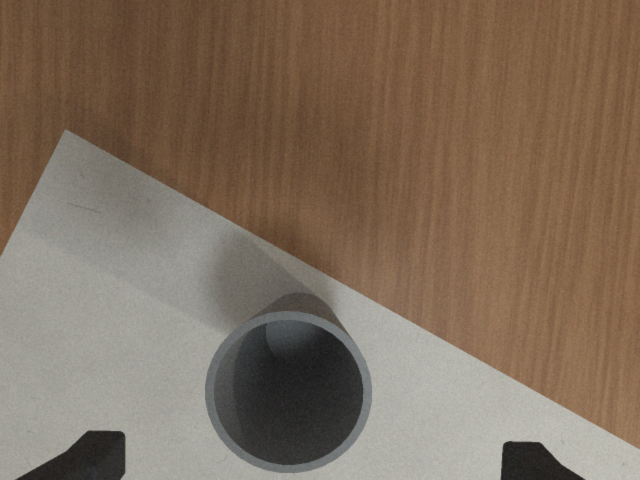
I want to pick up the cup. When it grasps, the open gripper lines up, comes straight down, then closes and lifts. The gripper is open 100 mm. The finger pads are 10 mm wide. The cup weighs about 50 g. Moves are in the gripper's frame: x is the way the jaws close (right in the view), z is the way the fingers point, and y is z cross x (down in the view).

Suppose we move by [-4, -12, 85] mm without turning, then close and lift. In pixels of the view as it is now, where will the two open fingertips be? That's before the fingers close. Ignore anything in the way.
[203, 321] and [414, 326]

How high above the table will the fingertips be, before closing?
51 mm

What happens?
It's held firmly, and lifts cleanly.
